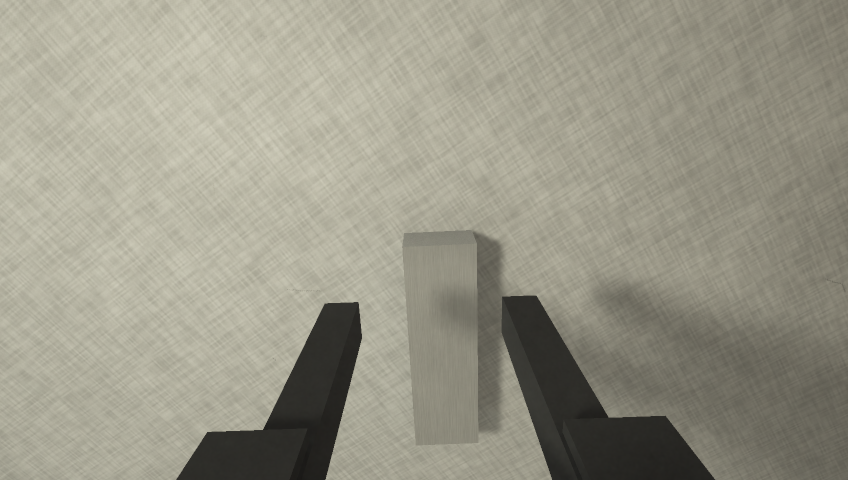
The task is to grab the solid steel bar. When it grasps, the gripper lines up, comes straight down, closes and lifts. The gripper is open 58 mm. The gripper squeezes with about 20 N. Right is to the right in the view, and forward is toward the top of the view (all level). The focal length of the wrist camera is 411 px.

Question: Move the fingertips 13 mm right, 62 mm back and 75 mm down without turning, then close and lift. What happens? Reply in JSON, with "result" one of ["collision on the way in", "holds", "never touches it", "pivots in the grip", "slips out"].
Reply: {"result": "holds"}
